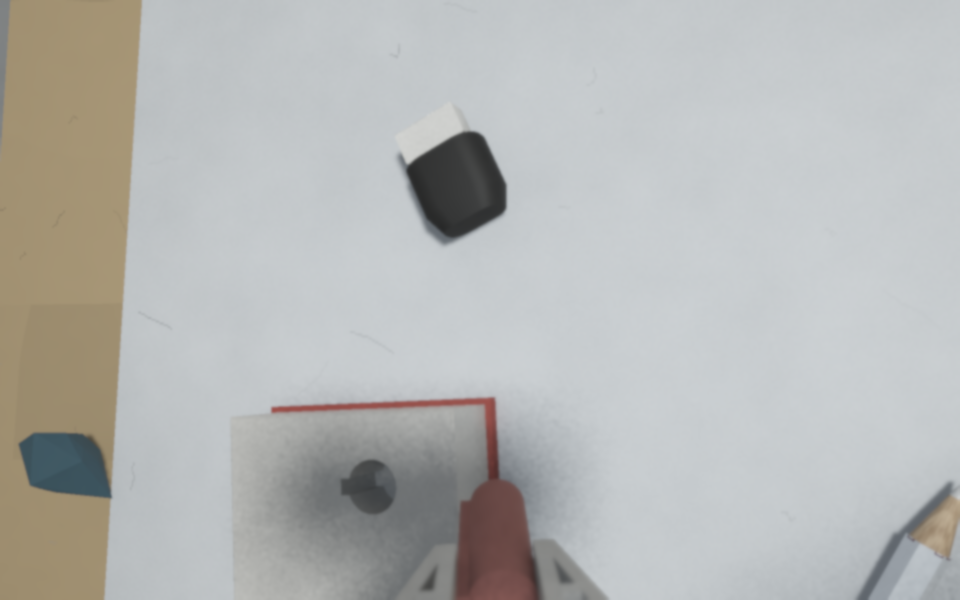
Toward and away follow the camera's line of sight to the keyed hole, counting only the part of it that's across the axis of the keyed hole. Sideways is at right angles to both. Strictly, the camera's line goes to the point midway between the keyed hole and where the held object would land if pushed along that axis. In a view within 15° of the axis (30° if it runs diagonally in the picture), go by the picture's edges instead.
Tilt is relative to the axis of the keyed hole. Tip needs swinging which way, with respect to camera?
Toward the camera.
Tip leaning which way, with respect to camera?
Away from the camera.
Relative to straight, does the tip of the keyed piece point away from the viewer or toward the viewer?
away
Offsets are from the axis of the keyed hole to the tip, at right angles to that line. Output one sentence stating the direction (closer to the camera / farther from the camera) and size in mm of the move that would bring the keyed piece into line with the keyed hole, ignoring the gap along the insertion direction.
Move it 31.7 mm farther from the camera.
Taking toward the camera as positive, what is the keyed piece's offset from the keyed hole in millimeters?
31.7 mm
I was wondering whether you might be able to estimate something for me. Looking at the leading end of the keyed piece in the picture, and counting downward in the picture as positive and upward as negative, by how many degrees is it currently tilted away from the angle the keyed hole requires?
-17.7°
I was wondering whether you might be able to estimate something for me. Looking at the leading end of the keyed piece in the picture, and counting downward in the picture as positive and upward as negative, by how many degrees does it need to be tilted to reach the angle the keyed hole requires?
+17.7°
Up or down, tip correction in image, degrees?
Down 17.7°
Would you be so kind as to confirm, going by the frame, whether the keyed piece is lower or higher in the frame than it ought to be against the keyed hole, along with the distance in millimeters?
Lower, 13.3 mm
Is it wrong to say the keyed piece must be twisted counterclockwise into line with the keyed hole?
No
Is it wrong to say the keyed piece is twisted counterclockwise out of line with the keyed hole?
Yes
